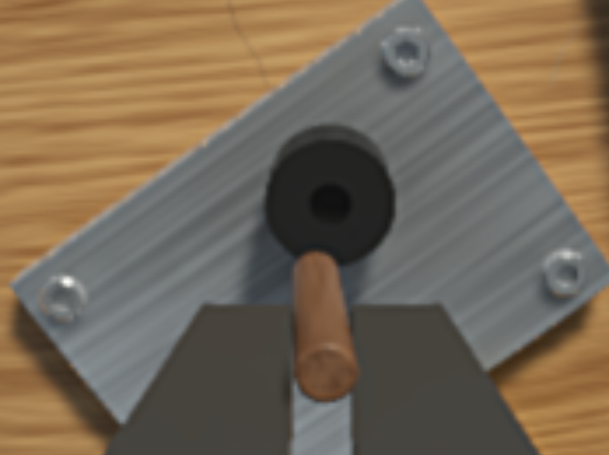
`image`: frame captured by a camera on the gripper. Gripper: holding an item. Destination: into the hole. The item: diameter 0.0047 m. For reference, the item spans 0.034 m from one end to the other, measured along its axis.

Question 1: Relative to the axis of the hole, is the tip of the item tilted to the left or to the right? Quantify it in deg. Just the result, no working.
Left, 1.7 degrees
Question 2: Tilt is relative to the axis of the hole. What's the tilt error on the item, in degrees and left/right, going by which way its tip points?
1.7° left
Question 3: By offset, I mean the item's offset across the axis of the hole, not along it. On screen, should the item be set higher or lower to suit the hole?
higher
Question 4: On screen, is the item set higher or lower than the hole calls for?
lower
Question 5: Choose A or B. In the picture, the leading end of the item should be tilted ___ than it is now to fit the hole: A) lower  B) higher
B
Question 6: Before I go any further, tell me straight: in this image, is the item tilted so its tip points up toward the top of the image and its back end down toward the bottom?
No
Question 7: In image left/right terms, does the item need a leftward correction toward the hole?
No
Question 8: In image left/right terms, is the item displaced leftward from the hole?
Yes
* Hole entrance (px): [330, 204]
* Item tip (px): [315, 274]
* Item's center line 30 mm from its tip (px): [324, 359]
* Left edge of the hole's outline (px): [309, 204]
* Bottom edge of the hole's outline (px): [330, 224]
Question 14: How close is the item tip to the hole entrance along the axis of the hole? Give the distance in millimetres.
Unclear from nearly end-on: probably 9 to 23 mm. A side view would help.
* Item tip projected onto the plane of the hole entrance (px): [316, 228]
